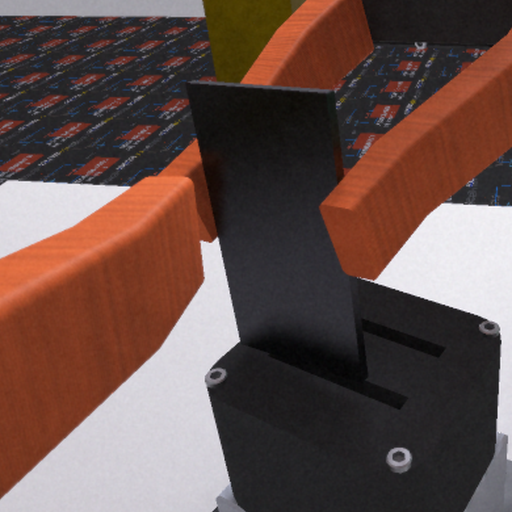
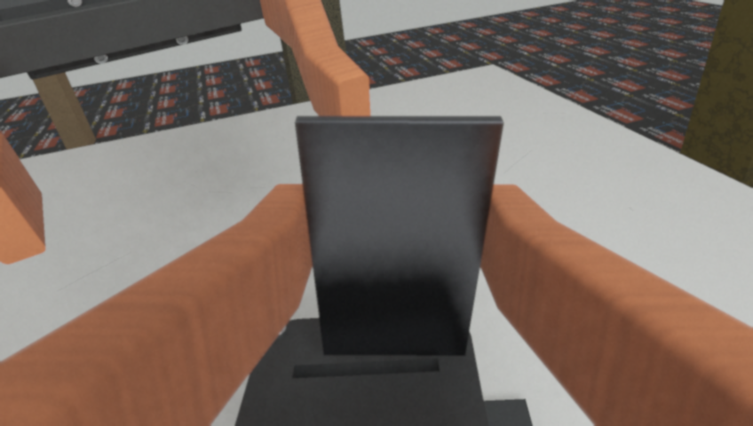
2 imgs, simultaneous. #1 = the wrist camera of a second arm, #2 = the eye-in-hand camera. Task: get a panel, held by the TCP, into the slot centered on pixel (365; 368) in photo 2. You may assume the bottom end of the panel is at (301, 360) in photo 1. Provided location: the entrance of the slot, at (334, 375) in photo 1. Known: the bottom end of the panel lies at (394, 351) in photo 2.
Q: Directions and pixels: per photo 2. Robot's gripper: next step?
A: Tilt the panel's tail end 4 degrees left and 4 degrees farther from the camera, pivoting on its tip. Shift the panel 9.4 mm left and 1.3 mm closer to the camera. Then guide it straight in.
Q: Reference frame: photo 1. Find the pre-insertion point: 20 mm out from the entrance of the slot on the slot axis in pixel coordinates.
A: (328, 319)
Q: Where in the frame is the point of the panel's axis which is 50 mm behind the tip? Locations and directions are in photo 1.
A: (273, 194)
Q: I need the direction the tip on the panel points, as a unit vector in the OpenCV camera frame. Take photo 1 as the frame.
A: [0.08, 0.91, 0.41]
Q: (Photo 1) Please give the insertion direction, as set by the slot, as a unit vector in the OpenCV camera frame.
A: [0.03, 0.87, 0.50]
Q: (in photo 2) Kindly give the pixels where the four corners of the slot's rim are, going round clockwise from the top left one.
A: (294, 365), (438, 358), (439, 371), (291, 378)
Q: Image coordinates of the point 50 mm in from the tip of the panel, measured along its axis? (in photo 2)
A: (397, 222)
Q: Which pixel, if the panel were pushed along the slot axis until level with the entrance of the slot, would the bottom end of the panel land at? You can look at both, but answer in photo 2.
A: (395, 360)
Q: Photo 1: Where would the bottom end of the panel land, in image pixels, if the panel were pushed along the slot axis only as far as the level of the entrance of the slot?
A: (303, 370)
